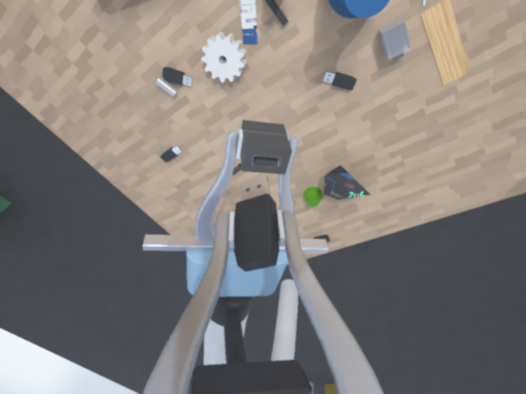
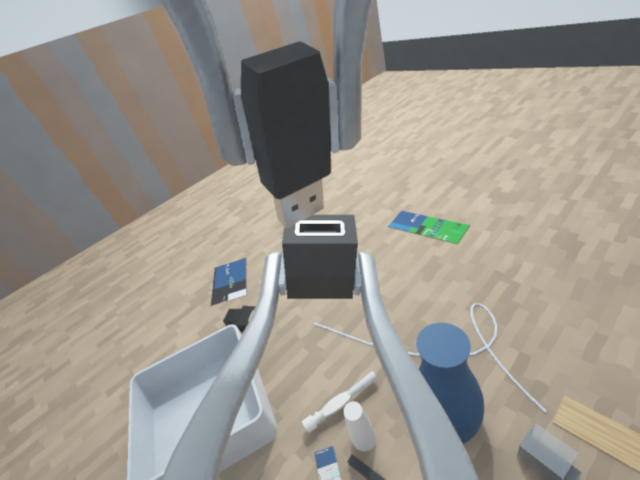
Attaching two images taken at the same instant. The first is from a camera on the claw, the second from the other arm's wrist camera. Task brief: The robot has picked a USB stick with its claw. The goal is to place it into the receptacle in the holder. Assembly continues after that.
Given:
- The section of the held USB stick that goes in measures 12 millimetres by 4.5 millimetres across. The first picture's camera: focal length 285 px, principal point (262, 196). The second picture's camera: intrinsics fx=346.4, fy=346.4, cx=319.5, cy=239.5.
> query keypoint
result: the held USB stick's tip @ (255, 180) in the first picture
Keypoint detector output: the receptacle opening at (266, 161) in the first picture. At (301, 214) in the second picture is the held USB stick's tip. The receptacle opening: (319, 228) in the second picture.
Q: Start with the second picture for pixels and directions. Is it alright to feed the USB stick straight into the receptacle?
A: Not yet. Tilt the USB stick's tail end 3° to the right and 9° away from the viewer, pivoting on its tip. Twist it 35° clockwise, as seen from its tail end. Shift the USB stick 5.1 mm to the right and 4.6 mm away from the viewer. Then slide it straight in.
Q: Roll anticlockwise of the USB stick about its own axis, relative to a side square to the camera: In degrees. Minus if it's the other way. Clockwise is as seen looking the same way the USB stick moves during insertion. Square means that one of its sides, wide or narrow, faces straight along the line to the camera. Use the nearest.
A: 28
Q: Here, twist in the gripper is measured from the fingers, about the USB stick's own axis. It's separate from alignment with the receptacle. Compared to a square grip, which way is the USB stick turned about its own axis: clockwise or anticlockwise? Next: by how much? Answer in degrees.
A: anticlockwise, 24°
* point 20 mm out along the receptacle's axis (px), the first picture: (272, 191)
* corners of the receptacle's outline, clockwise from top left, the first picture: (253, 156), (280, 158), (278, 166), (252, 164)
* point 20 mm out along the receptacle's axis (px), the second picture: (319, 166)
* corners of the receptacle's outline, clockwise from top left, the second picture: (299, 223), (340, 223), (341, 233), (298, 233)
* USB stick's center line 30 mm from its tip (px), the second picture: (287, 107)
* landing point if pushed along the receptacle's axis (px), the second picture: (302, 238)
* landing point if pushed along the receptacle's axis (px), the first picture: (254, 168)
